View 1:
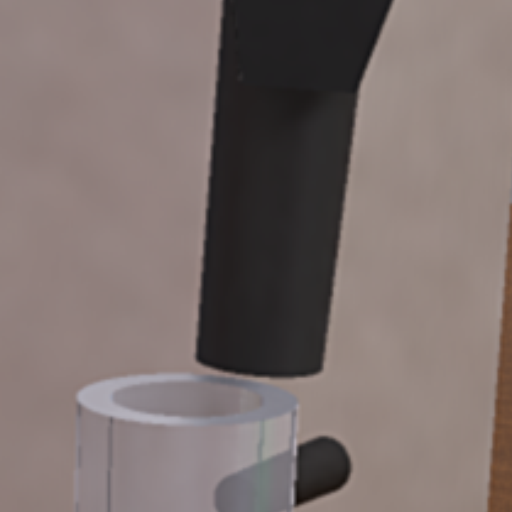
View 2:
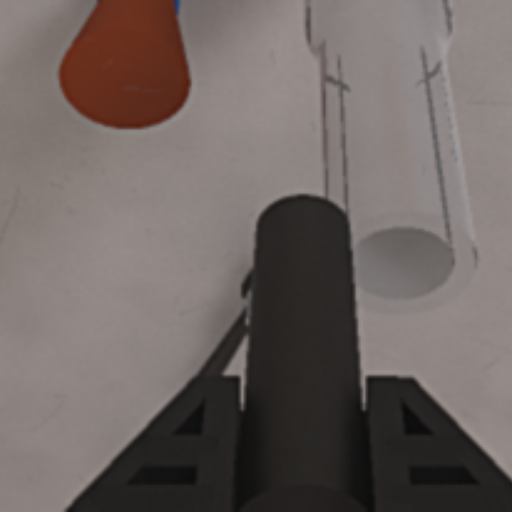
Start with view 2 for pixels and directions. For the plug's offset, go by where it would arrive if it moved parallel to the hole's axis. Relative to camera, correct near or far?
Far
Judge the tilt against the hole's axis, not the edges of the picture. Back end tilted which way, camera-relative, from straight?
Toward the camera.
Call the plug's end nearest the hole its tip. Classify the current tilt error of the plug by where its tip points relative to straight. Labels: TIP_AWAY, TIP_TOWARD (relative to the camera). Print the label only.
TIP_AWAY
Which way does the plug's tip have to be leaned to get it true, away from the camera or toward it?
Toward
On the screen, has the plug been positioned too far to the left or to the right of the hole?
It has been positioned too far to the left.
